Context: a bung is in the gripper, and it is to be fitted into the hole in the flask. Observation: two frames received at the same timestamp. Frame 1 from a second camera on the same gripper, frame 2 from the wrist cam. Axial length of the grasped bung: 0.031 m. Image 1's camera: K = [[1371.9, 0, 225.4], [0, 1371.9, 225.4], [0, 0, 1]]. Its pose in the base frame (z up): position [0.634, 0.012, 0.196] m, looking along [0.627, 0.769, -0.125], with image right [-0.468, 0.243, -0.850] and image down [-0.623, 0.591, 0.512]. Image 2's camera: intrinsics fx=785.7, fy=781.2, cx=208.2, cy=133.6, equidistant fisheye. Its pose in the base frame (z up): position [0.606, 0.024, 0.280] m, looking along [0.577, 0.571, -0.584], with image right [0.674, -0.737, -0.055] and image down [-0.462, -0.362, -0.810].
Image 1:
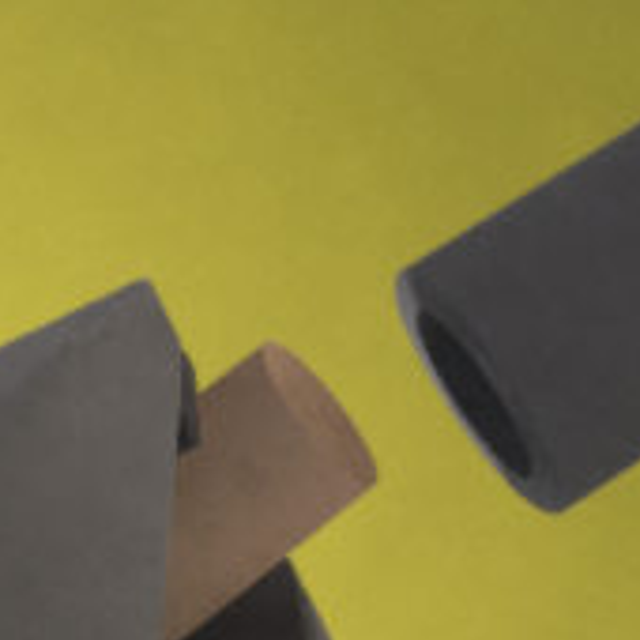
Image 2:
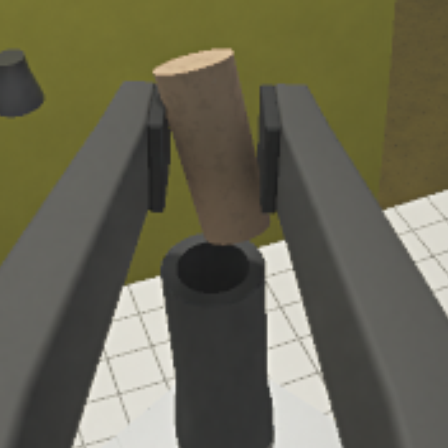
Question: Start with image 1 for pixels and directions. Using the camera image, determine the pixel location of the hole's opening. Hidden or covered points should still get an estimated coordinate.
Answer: (471, 394)
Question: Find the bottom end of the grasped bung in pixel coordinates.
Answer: (320, 412)
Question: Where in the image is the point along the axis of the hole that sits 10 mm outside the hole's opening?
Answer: (350, 471)
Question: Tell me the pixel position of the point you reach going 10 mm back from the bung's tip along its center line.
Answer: (210, 498)
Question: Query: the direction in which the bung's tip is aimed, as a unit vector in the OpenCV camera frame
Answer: [0.75, -0.63, -0.21]
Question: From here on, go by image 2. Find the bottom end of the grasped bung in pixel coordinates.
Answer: (237, 228)
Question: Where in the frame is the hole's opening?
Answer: (212, 266)
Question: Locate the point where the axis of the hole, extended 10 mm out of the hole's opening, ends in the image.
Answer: (210, 227)
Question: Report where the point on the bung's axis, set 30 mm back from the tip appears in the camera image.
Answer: (194, 68)
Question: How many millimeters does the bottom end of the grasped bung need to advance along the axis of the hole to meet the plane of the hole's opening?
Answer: 9.8 mm
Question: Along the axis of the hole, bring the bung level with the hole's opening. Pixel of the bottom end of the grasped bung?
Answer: (238, 266)
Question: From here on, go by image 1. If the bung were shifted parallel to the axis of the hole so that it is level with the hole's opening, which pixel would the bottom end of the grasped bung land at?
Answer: (440, 336)
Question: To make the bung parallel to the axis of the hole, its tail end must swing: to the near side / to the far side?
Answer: near side
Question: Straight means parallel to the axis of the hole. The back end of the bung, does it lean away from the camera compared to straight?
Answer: Yes
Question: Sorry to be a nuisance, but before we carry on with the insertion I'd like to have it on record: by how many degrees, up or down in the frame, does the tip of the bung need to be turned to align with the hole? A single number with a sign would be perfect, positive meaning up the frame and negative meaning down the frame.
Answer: -5°
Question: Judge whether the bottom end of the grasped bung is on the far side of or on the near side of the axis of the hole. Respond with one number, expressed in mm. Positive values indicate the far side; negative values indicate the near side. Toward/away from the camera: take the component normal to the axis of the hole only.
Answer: -1.9
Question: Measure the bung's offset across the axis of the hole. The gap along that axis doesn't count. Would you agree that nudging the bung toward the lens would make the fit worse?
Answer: Yes
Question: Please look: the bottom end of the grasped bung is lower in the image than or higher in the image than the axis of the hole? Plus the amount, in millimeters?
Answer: higher, 4.4 mm
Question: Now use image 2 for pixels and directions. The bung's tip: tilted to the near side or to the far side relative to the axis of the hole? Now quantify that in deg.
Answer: near side, 19°
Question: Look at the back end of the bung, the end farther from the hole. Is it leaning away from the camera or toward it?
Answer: Away
